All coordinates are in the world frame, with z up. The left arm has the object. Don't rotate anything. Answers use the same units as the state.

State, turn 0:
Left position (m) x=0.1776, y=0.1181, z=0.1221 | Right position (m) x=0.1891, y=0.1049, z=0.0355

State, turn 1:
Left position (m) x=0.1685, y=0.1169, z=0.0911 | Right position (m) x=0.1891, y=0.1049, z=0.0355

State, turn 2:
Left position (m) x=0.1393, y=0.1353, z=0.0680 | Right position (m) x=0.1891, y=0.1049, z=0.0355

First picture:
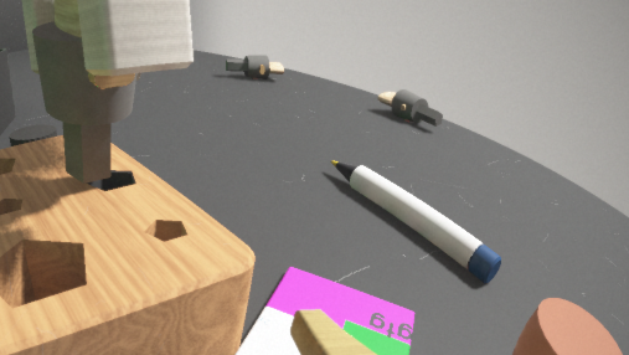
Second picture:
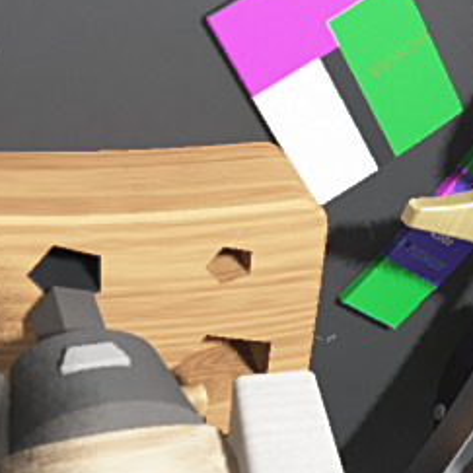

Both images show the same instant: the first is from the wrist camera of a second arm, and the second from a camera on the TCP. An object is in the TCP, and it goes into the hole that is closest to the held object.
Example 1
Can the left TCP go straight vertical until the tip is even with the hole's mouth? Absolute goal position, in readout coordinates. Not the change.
x=0.1393, y=0.1353, z=0.0642
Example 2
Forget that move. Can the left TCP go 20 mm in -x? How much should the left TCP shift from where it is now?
x=-0.0200, y=0.0000, z=0.0000
